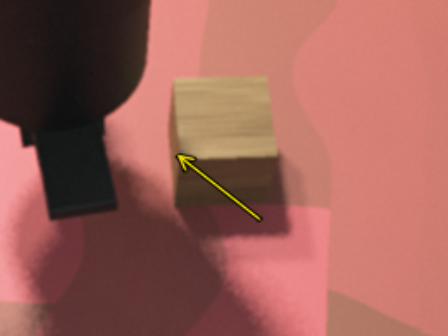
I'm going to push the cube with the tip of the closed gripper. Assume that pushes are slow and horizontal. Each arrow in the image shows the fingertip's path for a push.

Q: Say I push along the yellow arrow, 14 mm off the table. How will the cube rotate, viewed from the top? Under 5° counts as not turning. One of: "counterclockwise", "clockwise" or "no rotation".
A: clockwise
